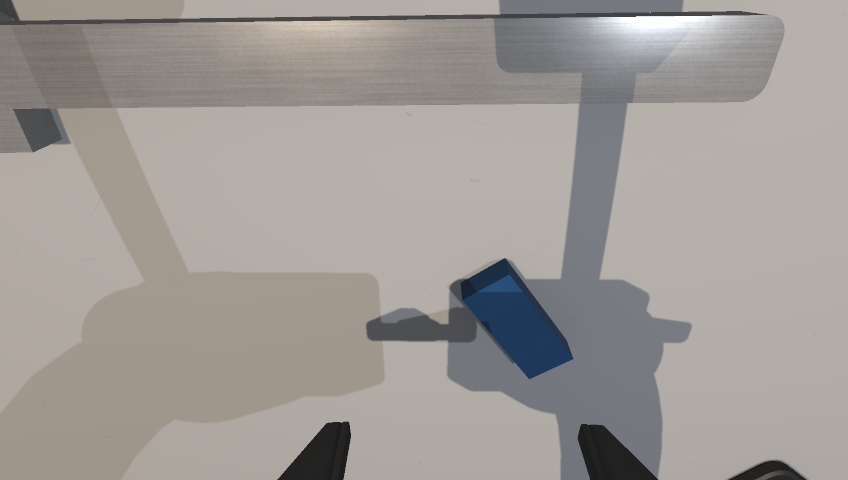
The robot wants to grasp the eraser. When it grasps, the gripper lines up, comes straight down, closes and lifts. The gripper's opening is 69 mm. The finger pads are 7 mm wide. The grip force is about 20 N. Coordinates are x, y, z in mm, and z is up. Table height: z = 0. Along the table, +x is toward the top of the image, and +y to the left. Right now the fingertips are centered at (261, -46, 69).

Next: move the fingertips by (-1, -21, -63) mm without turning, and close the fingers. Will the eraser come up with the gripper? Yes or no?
Yes
